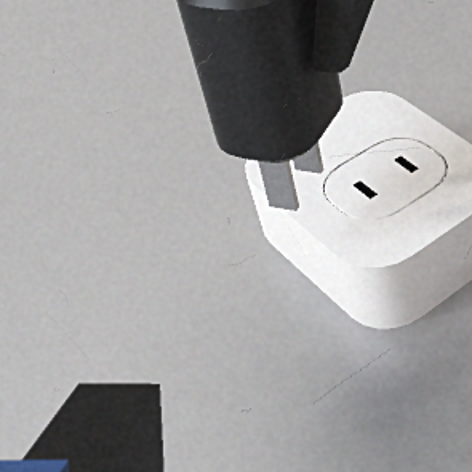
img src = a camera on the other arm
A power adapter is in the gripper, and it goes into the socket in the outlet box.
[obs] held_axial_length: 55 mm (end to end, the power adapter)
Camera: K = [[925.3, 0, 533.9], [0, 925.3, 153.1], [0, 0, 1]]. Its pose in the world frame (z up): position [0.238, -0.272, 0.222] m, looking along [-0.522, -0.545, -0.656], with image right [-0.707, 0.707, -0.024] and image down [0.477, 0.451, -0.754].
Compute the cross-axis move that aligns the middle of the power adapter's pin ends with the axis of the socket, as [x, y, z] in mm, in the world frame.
[-24.5, -3.1, 0.0]
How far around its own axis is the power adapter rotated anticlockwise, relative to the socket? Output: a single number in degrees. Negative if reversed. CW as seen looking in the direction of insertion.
31.5
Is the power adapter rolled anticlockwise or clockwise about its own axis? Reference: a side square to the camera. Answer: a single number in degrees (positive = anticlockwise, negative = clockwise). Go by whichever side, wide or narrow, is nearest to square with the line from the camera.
-32.7
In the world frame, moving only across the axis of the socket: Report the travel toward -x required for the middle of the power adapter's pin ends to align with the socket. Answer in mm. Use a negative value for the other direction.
24.5
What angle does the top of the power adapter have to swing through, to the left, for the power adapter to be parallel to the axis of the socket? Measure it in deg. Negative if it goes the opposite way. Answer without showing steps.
1.4
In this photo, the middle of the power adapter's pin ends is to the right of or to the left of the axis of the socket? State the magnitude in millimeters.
20.1 mm left
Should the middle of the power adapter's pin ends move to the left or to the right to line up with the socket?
right
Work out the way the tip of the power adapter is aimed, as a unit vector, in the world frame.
[0.04, 0.02, -1.00]
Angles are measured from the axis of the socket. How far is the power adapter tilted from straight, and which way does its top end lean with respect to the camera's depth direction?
2.3 degrees, top end away from the camera
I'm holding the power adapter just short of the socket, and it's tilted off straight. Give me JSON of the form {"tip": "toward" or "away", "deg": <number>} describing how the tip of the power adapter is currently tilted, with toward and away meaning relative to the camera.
{"tip": "toward", "deg": 2.3}
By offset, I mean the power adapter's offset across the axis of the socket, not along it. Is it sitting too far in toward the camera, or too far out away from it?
Too far in toward the camera
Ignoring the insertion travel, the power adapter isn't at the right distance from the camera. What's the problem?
It's too close to the camera.
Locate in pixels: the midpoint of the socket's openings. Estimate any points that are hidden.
(385, 176)
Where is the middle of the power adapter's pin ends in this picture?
(297, 189)
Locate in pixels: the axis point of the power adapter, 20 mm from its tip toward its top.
(280, 114)
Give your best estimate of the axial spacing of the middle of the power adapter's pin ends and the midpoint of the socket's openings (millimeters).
14.6
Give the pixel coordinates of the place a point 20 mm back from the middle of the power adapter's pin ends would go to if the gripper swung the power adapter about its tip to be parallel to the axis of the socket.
(278, 117)
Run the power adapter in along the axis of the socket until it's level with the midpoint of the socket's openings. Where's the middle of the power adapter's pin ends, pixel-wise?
(309, 235)
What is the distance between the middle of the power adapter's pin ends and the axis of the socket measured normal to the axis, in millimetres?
24.7
